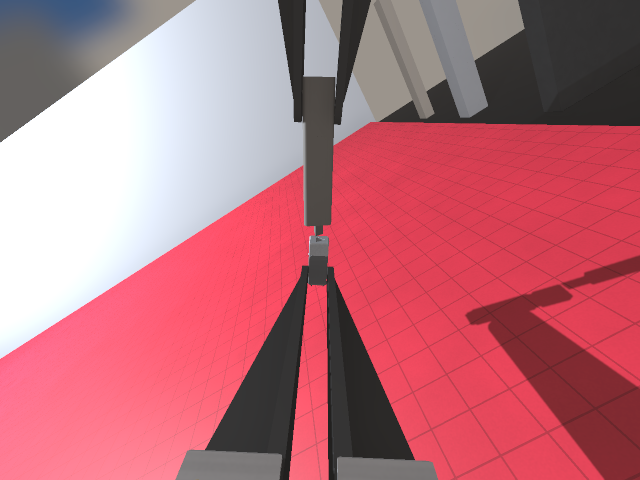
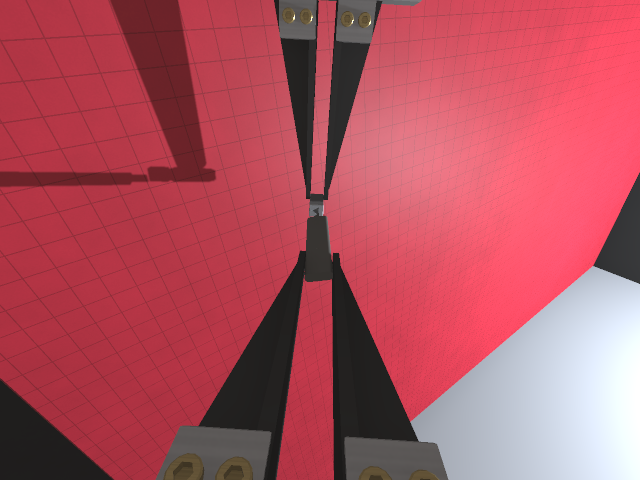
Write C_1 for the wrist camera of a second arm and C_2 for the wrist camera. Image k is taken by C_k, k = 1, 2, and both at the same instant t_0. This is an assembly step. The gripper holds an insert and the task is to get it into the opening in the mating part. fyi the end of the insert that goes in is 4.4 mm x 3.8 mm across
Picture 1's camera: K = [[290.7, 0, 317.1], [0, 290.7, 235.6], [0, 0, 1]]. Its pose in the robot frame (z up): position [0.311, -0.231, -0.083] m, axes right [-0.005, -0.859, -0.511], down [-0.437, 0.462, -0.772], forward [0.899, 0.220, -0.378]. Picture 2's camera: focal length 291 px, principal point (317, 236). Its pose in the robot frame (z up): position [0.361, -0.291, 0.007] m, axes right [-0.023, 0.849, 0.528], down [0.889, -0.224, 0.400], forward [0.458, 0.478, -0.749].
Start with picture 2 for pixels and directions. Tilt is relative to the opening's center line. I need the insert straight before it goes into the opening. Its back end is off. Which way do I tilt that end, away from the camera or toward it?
Toward the camera.
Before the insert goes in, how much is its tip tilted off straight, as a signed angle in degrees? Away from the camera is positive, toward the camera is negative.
-2°
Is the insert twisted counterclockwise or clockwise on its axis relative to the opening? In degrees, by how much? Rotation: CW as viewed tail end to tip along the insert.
Unclear from this view: probably between 17° clockwise and 18° counterclockwise. I'd look again from closer, or from another side.
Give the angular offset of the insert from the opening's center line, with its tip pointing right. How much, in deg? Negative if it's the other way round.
-2
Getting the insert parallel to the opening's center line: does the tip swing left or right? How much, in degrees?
Right, 2°
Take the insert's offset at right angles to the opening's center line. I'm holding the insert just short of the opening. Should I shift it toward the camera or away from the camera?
I should shift it toward the camera.
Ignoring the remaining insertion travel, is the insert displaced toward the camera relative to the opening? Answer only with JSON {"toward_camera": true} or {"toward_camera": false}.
{"toward_camera": false}
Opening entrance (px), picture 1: (319, 239)
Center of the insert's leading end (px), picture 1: (317, 234)
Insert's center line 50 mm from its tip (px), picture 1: (318, 117)
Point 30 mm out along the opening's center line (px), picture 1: (321, 174)
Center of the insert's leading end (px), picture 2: (317, 216)
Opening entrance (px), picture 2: (316, 211)
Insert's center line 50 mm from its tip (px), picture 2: (318, 259)
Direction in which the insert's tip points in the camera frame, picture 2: [-0.01, -0.46, 0.89]
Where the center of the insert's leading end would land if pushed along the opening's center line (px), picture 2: (317, 215)
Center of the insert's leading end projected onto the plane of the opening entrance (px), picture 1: (317, 236)
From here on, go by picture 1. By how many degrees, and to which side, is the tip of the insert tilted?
2° to the right
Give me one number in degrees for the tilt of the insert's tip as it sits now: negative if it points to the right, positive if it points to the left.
-2°
